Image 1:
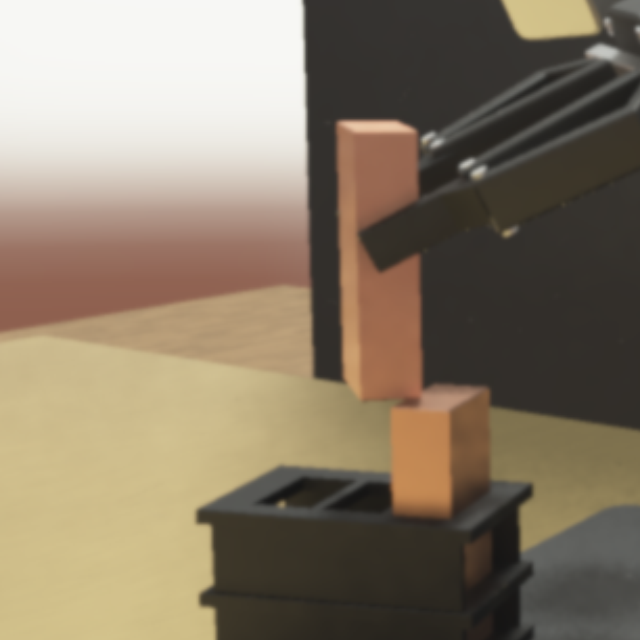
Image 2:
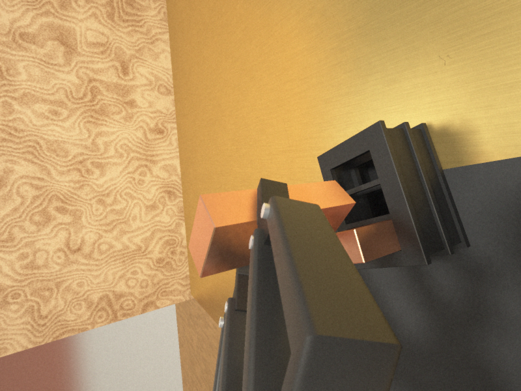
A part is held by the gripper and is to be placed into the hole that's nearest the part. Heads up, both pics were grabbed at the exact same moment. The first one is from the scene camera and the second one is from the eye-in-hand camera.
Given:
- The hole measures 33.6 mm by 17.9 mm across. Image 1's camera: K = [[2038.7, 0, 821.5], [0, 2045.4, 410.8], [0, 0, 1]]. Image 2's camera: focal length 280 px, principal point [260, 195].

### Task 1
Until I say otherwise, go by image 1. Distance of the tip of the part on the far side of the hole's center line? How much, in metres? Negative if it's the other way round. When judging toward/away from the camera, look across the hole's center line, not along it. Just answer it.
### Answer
+0.0034

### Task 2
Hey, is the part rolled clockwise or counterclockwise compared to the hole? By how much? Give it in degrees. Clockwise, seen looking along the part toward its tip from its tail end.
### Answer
counterclockwise, 31 degrees

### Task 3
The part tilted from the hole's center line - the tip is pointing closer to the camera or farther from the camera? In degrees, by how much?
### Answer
0 degrees
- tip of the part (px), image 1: [382, 388]
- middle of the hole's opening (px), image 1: [374, 496]
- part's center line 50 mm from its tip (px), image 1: [378, 215]
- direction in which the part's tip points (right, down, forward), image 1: [-0.02, 0.98, 0.21]
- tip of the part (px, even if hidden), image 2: [331, 213]
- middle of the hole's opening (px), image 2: [361, 205]
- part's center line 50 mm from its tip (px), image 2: [253, 228]
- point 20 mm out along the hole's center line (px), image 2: [339, 209]
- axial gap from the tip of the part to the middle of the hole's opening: 0.0312 m
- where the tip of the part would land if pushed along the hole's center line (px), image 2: [368, 206]
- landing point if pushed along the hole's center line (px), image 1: [384, 493]
